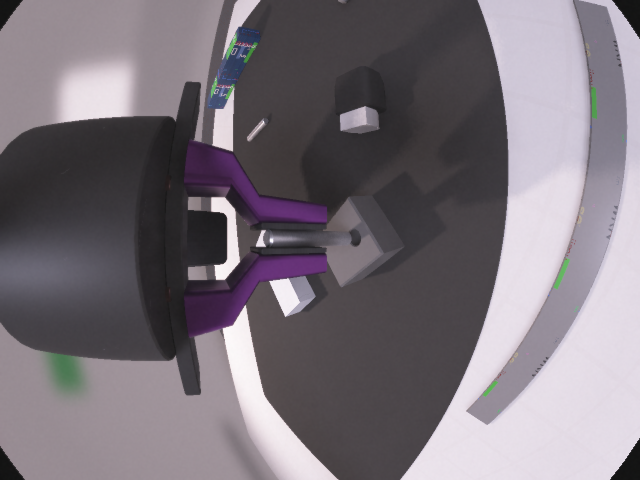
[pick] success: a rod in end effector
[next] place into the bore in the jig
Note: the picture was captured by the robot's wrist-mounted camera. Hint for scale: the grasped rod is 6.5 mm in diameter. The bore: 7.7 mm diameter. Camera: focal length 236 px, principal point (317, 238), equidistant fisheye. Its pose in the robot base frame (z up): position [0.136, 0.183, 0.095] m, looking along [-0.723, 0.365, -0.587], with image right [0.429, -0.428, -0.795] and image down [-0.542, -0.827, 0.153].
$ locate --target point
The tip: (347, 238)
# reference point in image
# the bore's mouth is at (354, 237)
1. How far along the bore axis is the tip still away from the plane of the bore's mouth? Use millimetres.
2.0 mm

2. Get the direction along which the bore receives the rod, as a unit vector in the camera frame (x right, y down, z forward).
[0.80, -0.15, 0.59]

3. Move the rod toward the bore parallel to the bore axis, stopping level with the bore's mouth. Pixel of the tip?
(350, 237)

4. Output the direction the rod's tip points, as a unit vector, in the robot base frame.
[-0.17, -0.07, -0.98]

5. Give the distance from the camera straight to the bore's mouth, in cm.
11.0 cm

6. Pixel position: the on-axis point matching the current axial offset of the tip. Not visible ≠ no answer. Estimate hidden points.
(351, 238)

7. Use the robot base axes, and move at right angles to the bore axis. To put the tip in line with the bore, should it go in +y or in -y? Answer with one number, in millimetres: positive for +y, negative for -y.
-1.5

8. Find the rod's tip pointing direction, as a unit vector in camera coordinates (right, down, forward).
[0.74, 0.00, 0.67]

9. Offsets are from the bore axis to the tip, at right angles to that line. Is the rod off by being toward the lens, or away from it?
Away from the lens, 2.7 mm.

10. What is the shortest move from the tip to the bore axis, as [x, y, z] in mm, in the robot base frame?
[2.3, -1.5, 0.0]

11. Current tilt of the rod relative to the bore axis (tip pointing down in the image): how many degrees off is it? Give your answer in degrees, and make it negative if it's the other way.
8

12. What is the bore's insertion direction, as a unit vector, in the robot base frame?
[0.00, 0.00, -1.00]

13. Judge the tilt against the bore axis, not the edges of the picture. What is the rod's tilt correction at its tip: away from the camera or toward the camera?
The tip needs 7° toward the camera.

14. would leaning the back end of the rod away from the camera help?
yes
